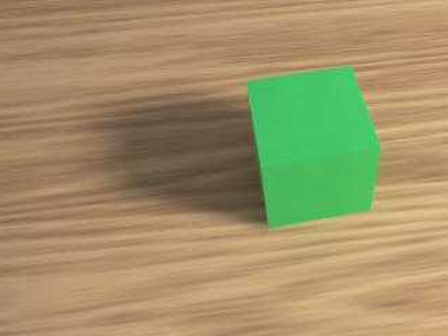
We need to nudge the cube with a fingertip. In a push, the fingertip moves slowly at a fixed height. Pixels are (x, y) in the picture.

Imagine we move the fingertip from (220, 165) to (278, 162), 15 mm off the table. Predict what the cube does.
It slides along with almost no turn.
